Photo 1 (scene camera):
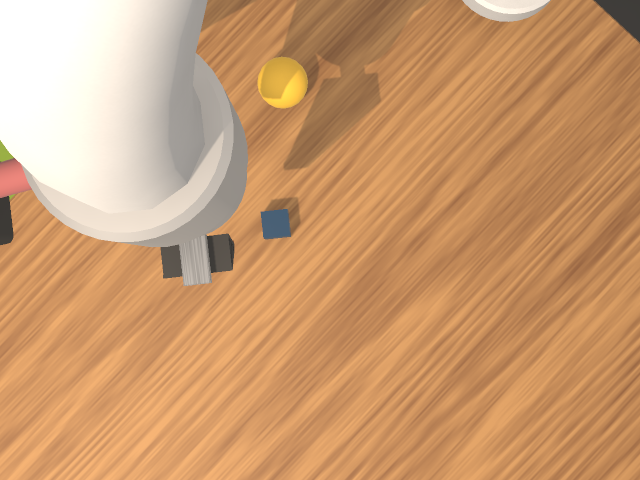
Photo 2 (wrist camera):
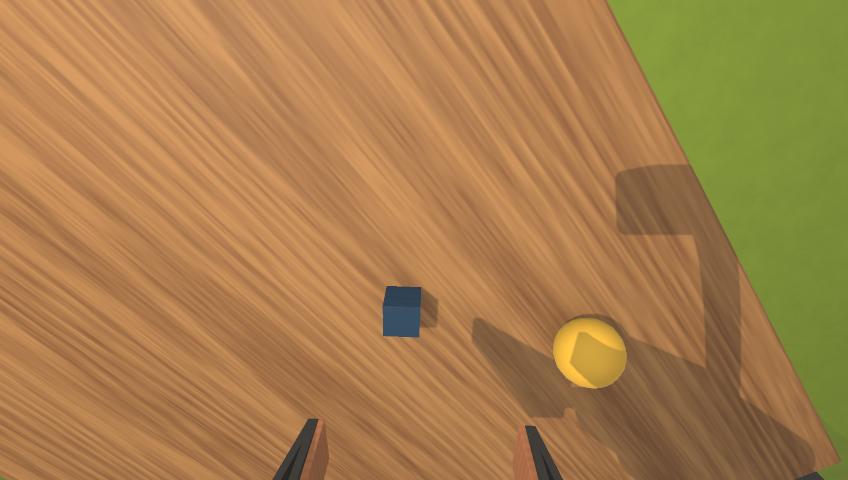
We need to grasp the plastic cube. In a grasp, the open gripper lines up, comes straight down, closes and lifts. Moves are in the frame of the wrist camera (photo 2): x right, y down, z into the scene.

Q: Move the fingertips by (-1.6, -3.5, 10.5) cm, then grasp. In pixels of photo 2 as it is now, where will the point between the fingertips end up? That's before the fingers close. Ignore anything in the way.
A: (394, 282)

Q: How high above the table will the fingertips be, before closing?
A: 0.7 cm

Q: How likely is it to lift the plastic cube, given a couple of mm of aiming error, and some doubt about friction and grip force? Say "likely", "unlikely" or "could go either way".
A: could go either way

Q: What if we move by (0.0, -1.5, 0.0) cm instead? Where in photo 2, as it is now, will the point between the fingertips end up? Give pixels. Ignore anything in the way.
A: (421, 391)

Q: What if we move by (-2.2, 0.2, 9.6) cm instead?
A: (381, 354)
